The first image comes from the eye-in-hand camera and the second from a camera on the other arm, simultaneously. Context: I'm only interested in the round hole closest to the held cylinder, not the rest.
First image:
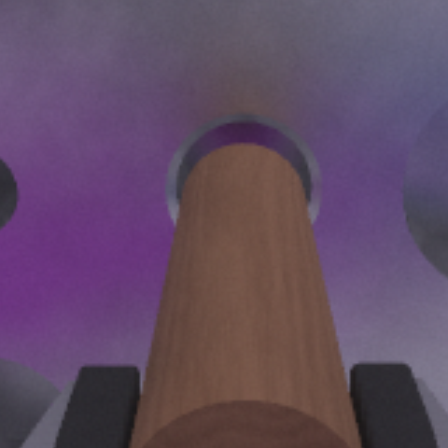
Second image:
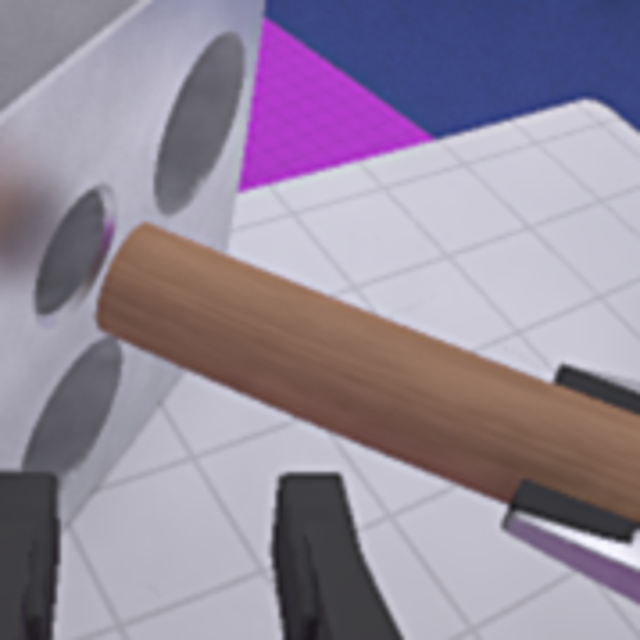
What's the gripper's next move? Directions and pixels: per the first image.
It's lined up and straight, so guide it straight in.
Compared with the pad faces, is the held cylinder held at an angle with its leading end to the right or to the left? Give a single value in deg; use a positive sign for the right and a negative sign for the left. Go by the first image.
0
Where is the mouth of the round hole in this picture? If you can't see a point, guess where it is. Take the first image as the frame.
[243, 190]
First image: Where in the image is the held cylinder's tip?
[243, 204]
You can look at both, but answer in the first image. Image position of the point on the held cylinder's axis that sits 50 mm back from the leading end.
[244, 294]
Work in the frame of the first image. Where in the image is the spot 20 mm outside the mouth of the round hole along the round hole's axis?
[243, 219]
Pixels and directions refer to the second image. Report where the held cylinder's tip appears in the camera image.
[126, 277]
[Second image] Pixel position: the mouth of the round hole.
[77, 257]
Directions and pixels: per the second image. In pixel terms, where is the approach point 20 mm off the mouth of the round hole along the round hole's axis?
[162, 295]
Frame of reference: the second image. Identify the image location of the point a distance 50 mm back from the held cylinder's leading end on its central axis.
[356, 374]
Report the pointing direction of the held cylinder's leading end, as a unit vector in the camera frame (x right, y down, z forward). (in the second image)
[-0.87, -0.33, 0.37]
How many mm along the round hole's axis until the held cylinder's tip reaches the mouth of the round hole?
12 mm
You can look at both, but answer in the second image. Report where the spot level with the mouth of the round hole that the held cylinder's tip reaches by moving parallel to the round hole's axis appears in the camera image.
[77, 255]
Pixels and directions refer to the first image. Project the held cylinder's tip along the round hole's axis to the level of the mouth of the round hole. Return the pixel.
[243, 188]
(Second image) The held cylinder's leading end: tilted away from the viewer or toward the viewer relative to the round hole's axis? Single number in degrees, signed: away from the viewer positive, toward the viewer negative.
0
